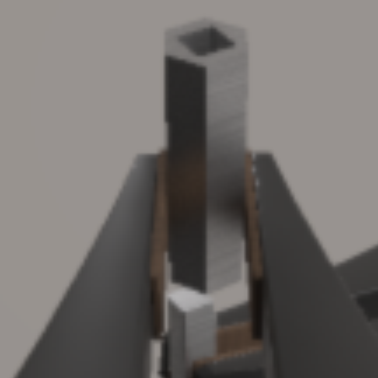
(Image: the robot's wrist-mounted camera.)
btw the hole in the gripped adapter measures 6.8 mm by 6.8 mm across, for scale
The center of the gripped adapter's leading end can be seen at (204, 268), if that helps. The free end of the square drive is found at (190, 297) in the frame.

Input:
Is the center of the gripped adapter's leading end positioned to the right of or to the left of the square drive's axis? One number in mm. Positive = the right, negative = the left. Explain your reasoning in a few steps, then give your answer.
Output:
Leading end at (204, 268), square drive at (190, 297)
Gap along the axis ≈ 7.1 mm
Pushed straight on, it lands at (205, 301)
Its miss has a component of 14.7 px to the right
Scale that way ≈ 5.63 px/mm
Offset = 14.7 / 5.63 = 2.6 mm
So: 2.6
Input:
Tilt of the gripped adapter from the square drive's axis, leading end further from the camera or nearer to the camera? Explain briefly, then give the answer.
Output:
If it were straight, the gripped adapter would be seen about 56° from end-on
It's seen about 47° from end-on
Its tail end leans 56 - 47 = 9° nearer to the camera, so its leading end points further from the camera
So: Further
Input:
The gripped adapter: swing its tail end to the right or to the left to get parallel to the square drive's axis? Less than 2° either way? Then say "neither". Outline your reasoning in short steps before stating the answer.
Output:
Leading end at (204, 268)
30 mm back along its center line: (205, 127)
If it were straight, that would be at (202, 111)
The difference has a component of 2.3 px to the right
At about 6.32 px/mm, that's 2.3 / 6.32 = 0.4 mm
Its tail end leans asin(0.4 / 30) = 1° that way, so its leading end points to the left
So: neither
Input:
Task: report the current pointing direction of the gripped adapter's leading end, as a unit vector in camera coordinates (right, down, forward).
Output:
[-0.02, 0.83, 0.56]
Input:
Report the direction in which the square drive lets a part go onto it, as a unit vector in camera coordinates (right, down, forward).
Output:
[0.00, 0.91, 0.42]
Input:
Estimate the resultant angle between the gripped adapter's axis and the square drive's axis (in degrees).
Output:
9°
